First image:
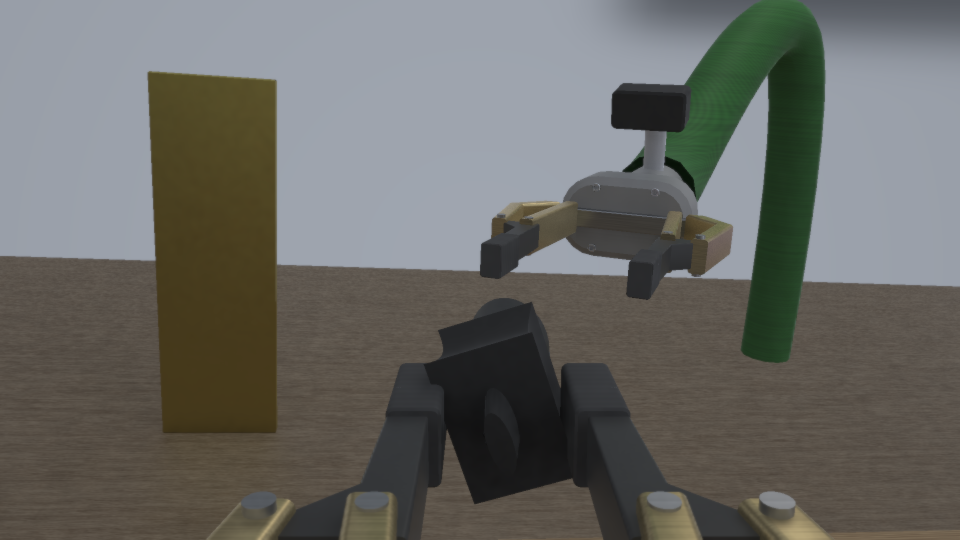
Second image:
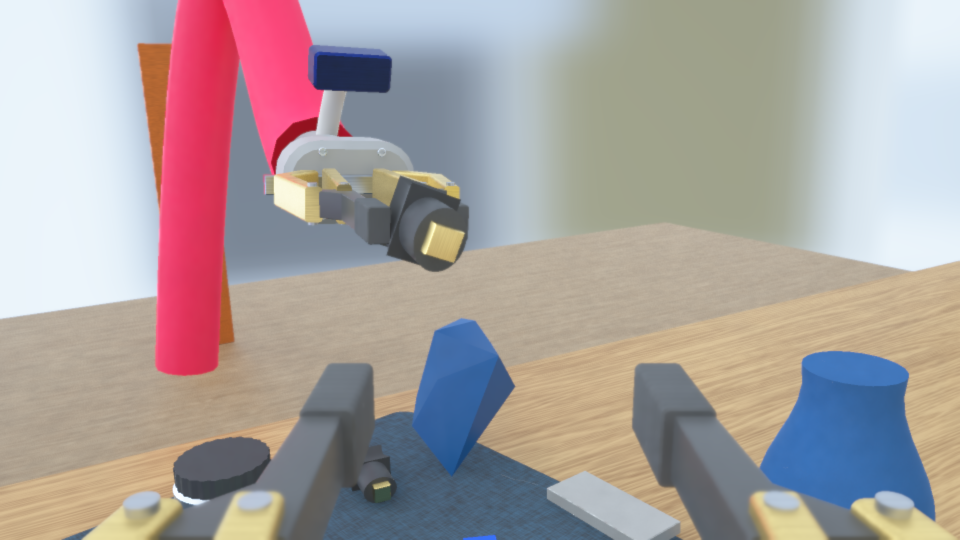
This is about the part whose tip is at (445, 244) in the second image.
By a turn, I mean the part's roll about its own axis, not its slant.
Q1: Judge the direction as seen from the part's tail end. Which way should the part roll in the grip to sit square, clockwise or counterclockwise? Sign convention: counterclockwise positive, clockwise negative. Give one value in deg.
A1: -18
